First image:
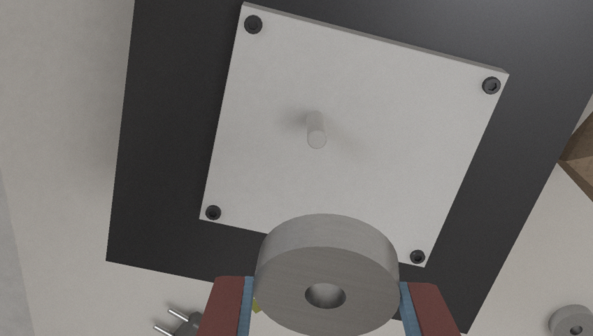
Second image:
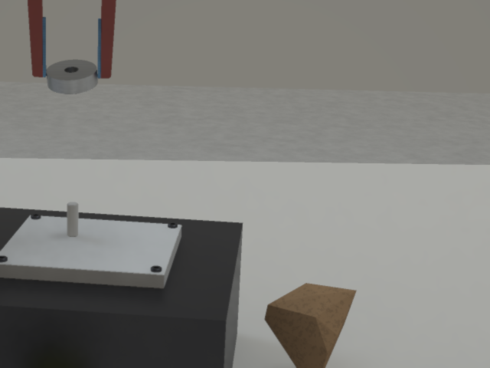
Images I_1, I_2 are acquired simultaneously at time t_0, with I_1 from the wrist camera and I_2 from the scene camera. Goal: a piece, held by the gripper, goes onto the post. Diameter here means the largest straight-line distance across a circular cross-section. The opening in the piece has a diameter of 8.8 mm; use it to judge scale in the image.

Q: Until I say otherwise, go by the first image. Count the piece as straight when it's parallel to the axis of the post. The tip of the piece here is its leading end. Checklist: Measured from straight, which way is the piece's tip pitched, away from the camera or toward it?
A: The tip is pitched 13° toward the camera.
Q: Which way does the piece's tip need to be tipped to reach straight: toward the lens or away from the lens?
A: Away from the lens, by 13°.
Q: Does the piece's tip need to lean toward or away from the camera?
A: It needs to lean away from the camera.
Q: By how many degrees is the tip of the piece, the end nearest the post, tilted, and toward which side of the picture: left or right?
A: 7° to the right
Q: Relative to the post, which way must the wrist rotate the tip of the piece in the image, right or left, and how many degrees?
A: Left, 7 degrees
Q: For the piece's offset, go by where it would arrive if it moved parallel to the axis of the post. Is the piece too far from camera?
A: No
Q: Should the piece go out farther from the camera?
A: Yes
